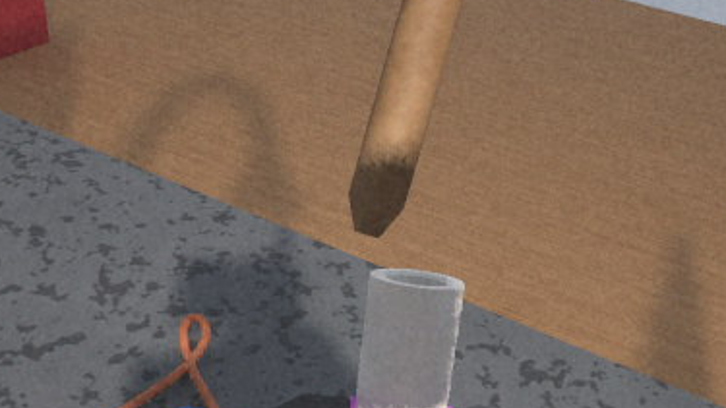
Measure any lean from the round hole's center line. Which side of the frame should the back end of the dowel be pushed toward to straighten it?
Left
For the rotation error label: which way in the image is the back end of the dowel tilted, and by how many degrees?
Right, 9.1°
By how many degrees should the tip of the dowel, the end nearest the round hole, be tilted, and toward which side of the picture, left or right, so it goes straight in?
9.1° to the right
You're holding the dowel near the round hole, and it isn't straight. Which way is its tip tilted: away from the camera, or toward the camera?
toward
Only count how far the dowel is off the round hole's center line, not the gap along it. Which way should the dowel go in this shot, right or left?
It should go right.
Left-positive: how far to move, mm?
-7.4 mm
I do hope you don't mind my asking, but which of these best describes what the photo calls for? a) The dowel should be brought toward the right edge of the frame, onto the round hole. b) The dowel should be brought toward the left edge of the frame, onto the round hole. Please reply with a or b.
a
